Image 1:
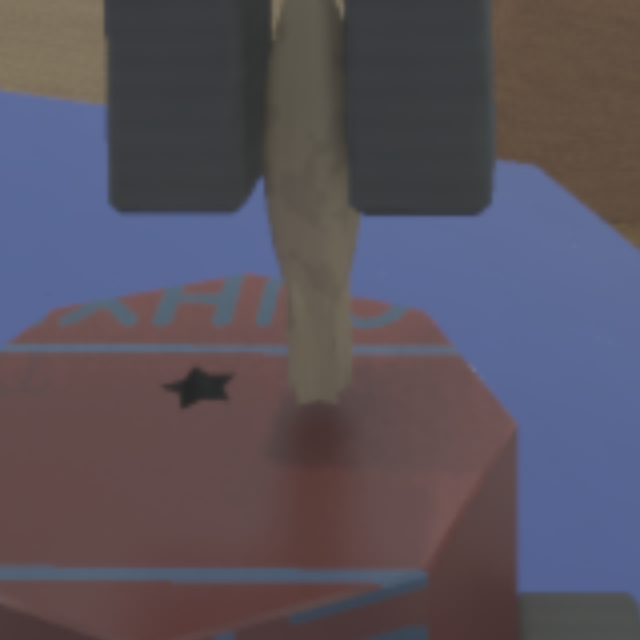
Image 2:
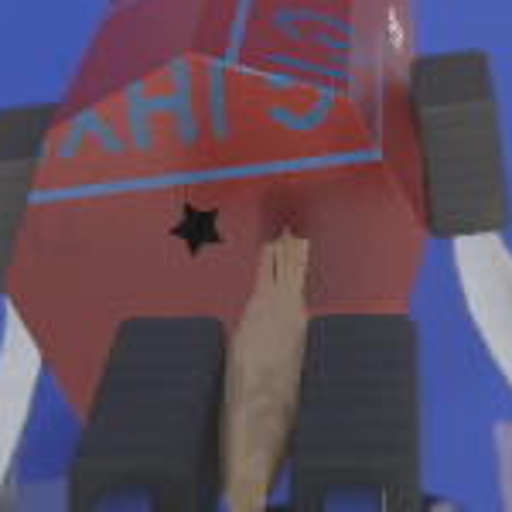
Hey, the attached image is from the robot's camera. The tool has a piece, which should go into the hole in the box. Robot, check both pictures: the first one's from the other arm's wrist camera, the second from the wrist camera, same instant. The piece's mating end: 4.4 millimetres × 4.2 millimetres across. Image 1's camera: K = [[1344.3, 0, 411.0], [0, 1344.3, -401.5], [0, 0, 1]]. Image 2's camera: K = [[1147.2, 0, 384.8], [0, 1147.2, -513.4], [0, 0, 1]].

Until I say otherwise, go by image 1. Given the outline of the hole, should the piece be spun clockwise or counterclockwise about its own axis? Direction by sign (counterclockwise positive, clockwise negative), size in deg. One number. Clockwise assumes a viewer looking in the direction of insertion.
17
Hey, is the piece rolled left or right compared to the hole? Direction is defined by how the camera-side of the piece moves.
Left
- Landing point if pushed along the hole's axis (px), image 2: (288, 240)
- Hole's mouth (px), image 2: (197, 228)
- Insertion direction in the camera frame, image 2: [-0.01, -0.02, 1.00]
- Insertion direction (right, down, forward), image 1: [0.00, 1.00, -0.03]
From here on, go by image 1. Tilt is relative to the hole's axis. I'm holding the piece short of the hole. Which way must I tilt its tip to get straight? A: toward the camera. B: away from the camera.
B
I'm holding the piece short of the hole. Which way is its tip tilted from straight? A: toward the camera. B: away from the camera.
A
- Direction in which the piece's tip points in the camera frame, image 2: [0.02, 0.00, 1.00]
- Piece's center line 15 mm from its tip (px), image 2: (267, 368)
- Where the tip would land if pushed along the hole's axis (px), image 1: (319, 406)
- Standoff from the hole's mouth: 1.1 mm
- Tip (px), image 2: (287, 248)
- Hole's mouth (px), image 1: (200, 387)
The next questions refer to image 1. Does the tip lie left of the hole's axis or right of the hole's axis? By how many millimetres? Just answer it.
8.2 mm right
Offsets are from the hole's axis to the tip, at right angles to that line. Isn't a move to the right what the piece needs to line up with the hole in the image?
No
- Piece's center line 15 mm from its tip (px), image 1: (313, 165)
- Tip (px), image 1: (319, 390)
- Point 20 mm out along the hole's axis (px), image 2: (159, 397)
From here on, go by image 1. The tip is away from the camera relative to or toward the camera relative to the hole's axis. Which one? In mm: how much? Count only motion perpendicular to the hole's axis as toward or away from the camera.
3.3 mm toward
